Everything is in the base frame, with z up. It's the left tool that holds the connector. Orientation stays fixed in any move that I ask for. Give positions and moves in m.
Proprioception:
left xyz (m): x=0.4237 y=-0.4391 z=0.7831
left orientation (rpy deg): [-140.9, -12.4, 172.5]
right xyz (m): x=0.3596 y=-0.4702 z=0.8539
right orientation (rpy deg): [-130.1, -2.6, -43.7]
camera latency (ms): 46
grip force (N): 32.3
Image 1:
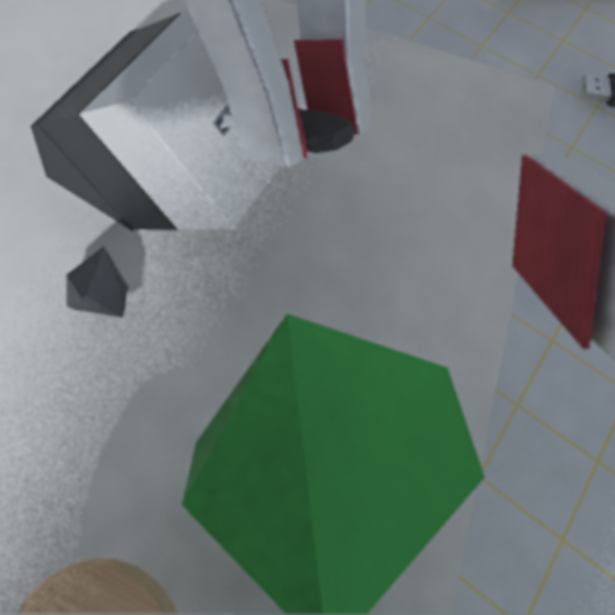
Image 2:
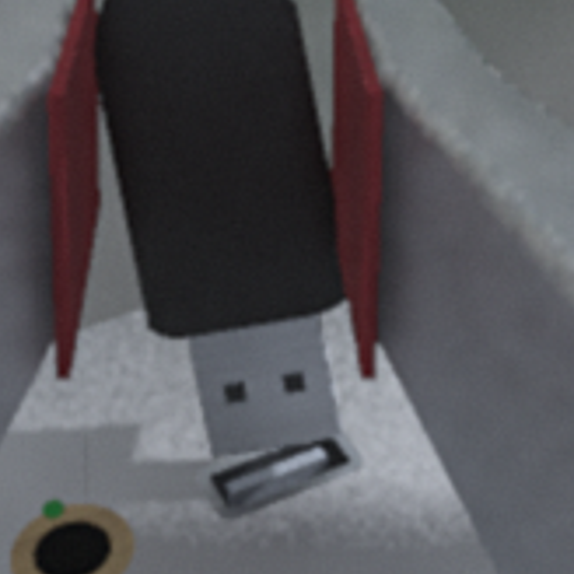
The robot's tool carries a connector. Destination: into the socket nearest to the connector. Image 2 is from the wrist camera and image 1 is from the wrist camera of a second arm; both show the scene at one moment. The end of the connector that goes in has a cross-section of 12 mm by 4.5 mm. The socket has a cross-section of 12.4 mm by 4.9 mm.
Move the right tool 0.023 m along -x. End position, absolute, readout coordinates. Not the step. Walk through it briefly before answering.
Now at x=0.3596 y=-0.4702 z=0.8539
Move by x=-0.0230 y=0.0000 z=0.0000
x: 0.3596 - 0.0230 = 0.3366
y: -0.4702 + 0.0000 = -0.4702
z: 0.8539 + 0.0000 = 0.8539
So: x=0.3366 y=-0.4702 z=0.8539
